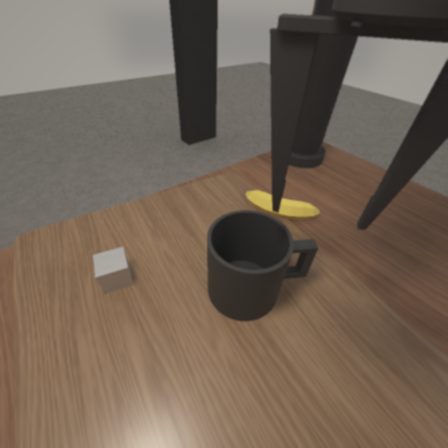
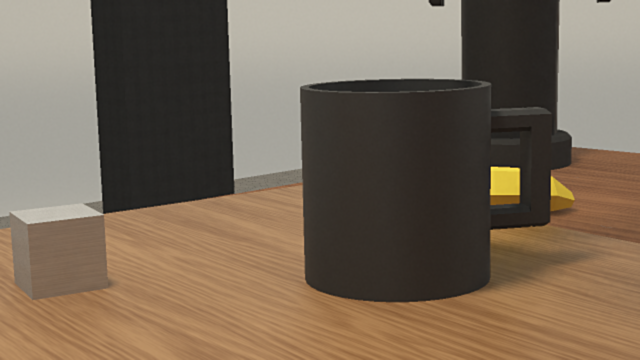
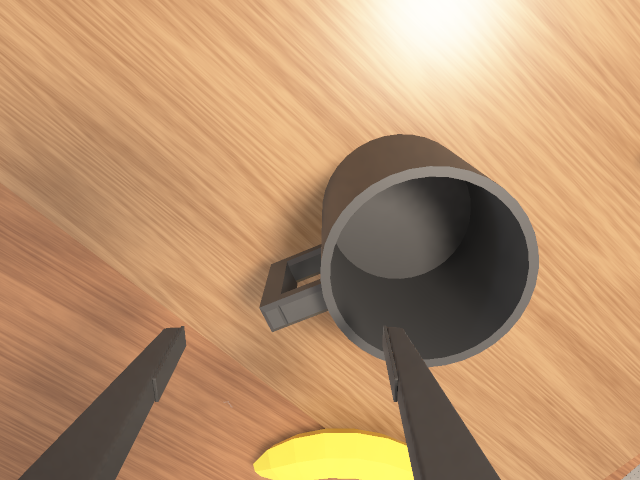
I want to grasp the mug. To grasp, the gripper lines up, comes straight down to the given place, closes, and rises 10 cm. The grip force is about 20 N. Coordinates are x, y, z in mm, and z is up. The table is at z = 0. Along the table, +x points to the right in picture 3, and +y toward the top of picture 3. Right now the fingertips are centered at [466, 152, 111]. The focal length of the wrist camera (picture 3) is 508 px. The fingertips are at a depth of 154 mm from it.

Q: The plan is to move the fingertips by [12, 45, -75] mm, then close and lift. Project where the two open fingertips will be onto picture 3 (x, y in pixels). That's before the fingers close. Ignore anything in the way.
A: [251, 148] and [396, 147]

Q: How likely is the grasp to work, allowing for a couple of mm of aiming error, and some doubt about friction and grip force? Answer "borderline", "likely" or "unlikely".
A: unlikely

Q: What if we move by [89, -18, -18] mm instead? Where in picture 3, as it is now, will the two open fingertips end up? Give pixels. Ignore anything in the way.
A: [459, 357] and [633, 357]

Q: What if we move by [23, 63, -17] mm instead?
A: [259, 117] and [462, 115]
